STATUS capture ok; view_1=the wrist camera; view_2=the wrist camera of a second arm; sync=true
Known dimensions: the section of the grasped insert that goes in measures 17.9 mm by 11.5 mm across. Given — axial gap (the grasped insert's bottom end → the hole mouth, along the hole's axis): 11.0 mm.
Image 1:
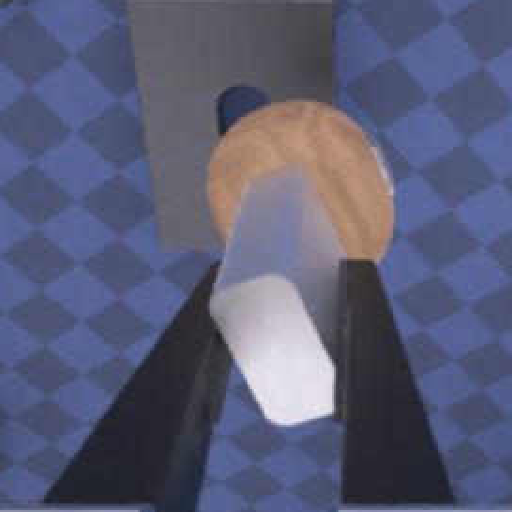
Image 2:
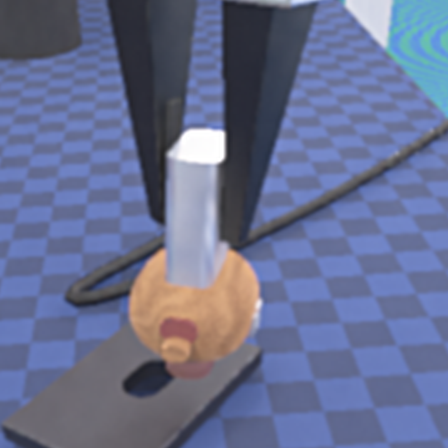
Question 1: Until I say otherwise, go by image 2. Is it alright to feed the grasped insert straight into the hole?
Not yet. Swing the grasped insert's back end 4.5 degrees to the left and 5.2 degrees nearer to the camera, pivoting on its tip. Roll it 20.9 degrees clockwise, as seen from its back end. Move the grasped insert 11 mm to the left and 9 mm further from the camera. Then slide it straight in.
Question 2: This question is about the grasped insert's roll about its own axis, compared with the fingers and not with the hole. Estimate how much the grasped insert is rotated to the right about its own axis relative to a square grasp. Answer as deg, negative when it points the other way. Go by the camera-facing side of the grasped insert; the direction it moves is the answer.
20.9
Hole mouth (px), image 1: [245, 122]
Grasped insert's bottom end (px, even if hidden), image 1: [308, 153]
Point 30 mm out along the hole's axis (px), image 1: [219, 212]
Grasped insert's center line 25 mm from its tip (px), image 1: [298, 222]
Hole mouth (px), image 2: [150, 377]
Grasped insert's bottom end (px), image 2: [192, 362]
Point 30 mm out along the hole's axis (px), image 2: [142, 282]
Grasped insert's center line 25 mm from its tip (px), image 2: [196, 272]
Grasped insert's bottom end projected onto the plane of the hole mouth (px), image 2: [193, 395]
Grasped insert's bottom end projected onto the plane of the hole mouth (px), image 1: [312, 123]
